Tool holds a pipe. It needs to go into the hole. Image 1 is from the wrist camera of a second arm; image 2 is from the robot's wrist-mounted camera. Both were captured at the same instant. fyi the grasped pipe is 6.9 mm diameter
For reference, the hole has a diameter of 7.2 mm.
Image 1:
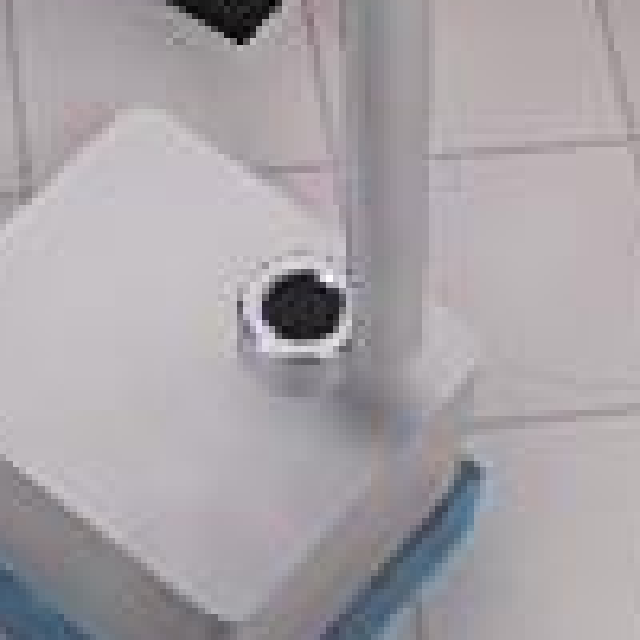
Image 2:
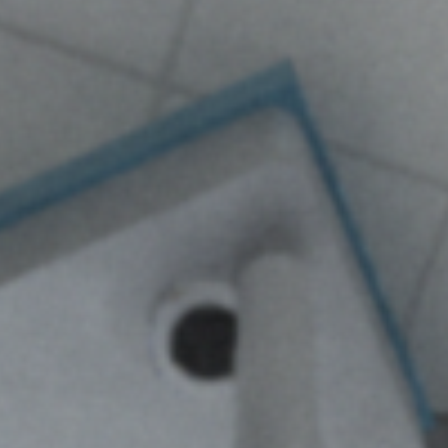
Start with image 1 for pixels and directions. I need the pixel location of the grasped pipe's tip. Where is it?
(387, 334)
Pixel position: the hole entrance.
(302, 305)
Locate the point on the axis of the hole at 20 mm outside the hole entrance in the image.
(314, 180)
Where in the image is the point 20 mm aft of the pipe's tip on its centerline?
(386, 213)
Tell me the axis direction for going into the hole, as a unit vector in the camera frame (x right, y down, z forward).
[-0.04, 0.52, 0.85]
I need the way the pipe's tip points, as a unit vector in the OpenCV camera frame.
[0.04, 0.51, 0.86]
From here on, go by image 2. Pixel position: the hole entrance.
(209, 344)
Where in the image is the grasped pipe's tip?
(275, 289)
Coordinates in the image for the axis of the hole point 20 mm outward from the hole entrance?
(209, 416)
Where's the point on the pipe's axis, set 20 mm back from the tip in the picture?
(275, 374)
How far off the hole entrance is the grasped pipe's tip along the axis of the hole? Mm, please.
0.4 mm
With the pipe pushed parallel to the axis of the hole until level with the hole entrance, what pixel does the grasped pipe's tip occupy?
(275, 288)
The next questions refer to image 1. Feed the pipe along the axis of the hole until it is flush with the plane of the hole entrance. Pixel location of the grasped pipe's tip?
(386, 337)
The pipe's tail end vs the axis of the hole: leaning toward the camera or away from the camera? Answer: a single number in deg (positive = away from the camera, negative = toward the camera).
-1.3
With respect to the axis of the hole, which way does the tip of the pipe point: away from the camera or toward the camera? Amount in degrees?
away, 1.3°
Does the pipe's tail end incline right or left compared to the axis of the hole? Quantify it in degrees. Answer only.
left, 4.5°
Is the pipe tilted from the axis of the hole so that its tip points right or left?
right
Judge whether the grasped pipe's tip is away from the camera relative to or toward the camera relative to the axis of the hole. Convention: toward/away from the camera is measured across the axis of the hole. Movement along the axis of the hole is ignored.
toward
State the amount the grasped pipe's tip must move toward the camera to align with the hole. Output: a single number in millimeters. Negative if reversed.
-2.2
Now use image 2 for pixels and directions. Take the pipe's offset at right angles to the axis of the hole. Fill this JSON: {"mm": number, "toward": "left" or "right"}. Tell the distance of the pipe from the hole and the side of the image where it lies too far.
{"mm": 6.4, "toward": "right"}
